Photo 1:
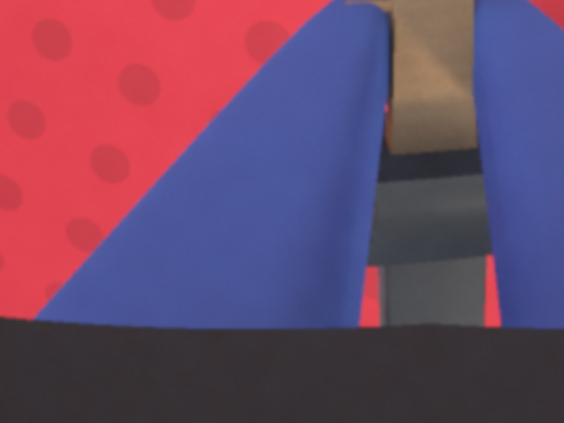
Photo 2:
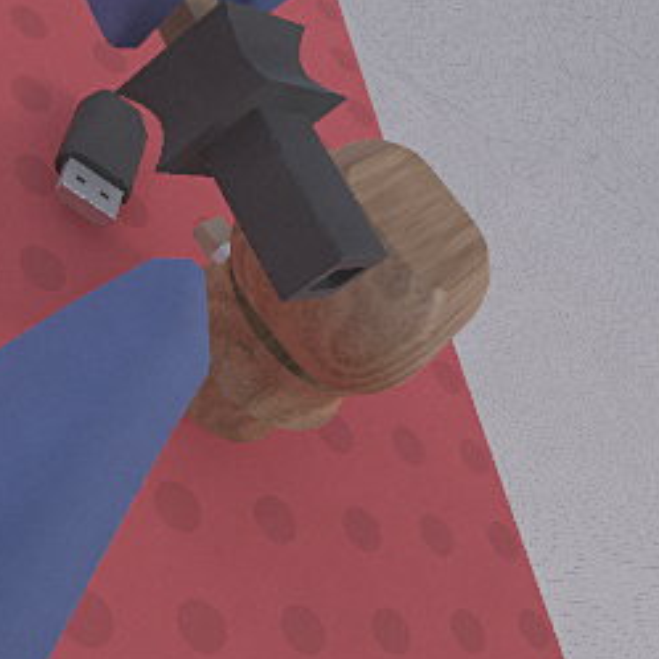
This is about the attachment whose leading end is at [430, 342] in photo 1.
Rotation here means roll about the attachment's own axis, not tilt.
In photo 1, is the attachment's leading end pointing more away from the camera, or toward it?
away

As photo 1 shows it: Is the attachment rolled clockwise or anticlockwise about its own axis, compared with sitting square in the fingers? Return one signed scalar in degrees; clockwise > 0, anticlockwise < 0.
-9.9

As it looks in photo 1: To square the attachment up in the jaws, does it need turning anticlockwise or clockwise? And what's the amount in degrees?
clockwise, 9.9°
